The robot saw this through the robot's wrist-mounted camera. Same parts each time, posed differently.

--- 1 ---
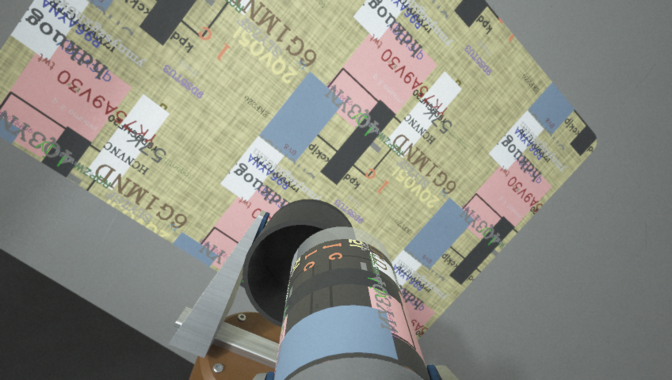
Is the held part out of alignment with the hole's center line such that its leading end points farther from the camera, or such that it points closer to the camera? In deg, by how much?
closer, 11°
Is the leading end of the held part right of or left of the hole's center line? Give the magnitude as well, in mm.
right, 14.6 mm
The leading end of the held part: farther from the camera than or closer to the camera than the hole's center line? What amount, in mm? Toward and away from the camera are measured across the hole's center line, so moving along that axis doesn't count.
closer, 7.1 mm
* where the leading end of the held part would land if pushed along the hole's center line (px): [341, 264]
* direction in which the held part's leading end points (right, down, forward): [-0.02, -0.37, 0.93]

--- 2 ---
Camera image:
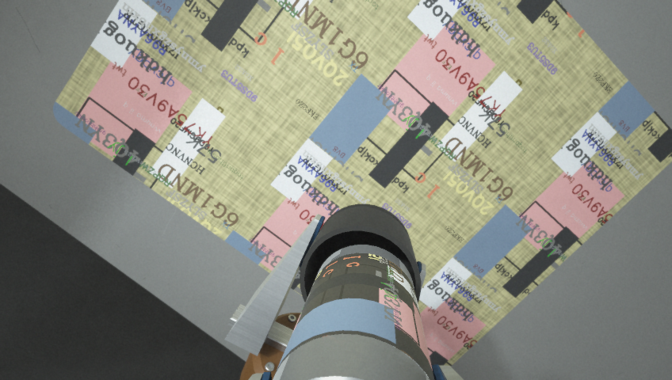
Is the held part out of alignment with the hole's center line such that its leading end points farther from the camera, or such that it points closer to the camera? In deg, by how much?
0°
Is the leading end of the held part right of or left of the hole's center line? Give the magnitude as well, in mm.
right, 2.2 mm
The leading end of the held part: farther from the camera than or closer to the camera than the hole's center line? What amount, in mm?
farther, 1.4 mm
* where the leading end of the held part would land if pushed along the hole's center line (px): [364, 288]
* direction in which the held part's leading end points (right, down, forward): [0.14, -0.18, 0.97]

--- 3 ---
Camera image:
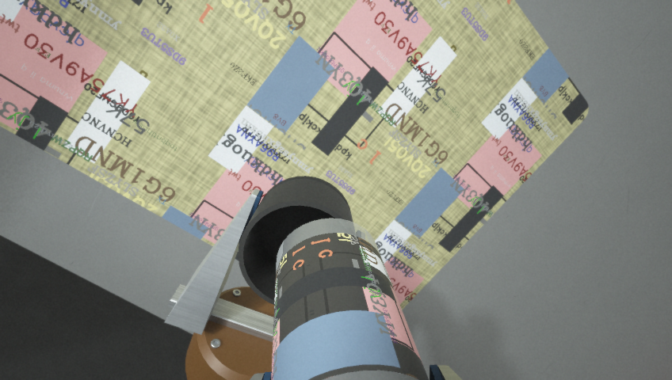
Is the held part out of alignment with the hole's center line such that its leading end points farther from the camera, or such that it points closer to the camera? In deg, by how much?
closer, 11°
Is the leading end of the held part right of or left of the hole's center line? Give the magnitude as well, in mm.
right, 10.6 mm
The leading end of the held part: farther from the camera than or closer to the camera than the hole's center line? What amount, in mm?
closer, 3.3 mm
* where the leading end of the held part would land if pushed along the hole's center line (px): [327, 252]
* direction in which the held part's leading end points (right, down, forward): [-0.11, -0.47, 0.88]

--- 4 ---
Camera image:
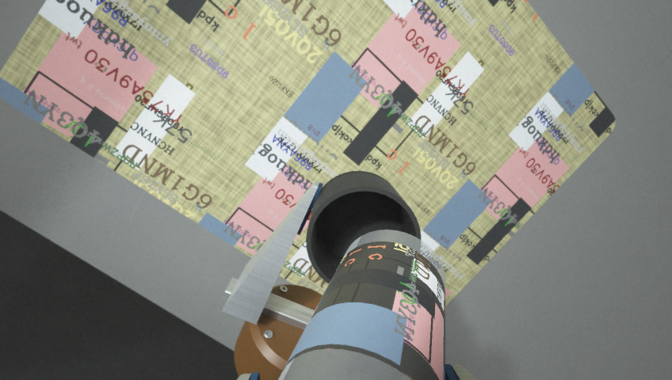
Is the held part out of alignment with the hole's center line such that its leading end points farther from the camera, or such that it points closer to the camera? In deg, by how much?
closer, 3°
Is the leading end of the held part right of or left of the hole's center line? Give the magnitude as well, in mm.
right, 7.5 mm
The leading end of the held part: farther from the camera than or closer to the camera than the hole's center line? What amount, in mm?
farther, 9.2 mm
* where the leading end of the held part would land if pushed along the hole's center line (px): [387, 257]
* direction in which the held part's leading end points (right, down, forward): [0.31, -0.34, 0.89]

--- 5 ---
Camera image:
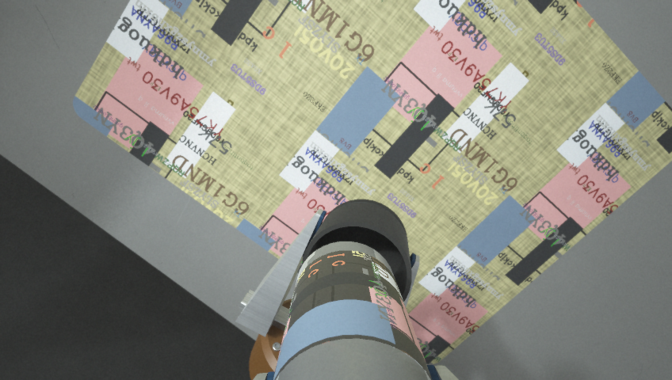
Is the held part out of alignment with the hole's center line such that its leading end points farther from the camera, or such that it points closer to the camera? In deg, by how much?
farther, 3°
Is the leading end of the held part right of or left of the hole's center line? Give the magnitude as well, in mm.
left, 2.8 mm
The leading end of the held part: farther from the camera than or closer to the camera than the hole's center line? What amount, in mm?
closer, 1.6 mm
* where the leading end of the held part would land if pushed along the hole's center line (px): [349, 269]
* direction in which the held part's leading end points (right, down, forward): [0.02, -0.21, 0.98]

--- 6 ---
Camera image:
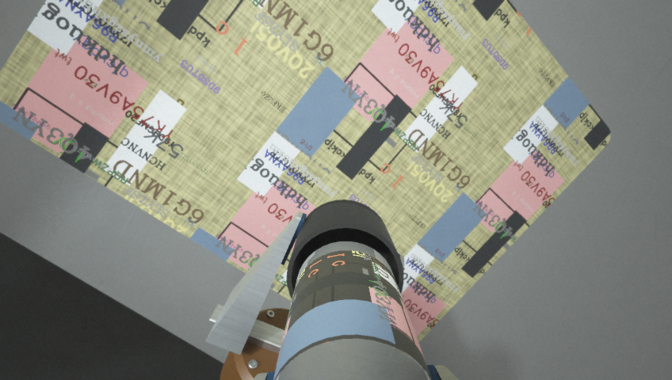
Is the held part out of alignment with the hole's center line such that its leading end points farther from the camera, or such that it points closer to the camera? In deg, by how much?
0°
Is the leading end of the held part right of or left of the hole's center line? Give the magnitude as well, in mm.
0.0 mm
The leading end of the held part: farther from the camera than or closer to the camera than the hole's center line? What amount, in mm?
0.0 mm
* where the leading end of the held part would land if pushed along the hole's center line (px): [345, 279]
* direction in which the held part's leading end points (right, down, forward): [0.02, -0.21, 0.98]

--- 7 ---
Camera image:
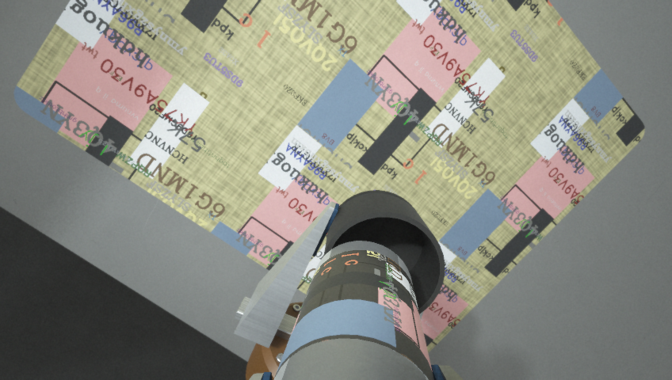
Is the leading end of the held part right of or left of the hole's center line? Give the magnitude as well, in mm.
left, 8.7 mm
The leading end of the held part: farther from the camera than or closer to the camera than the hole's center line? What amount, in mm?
farther, 3.9 mm
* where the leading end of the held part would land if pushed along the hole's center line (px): [361, 282]
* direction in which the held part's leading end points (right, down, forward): [0.13, -0.22, 0.97]

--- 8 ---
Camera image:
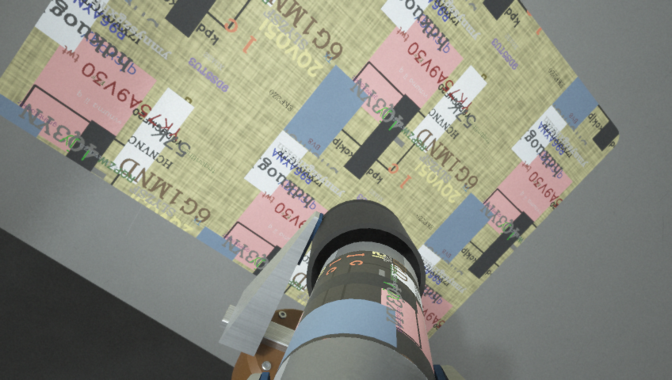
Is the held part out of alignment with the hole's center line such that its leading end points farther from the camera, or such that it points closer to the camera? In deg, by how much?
farther, 2°
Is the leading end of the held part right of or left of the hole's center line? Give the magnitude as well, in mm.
right, 0.5 mm
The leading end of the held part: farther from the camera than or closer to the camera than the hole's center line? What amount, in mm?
farther, 0.8 mm
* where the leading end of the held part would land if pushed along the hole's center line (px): [367, 281]
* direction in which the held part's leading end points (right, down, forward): [0.17, -0.21, 0.96]
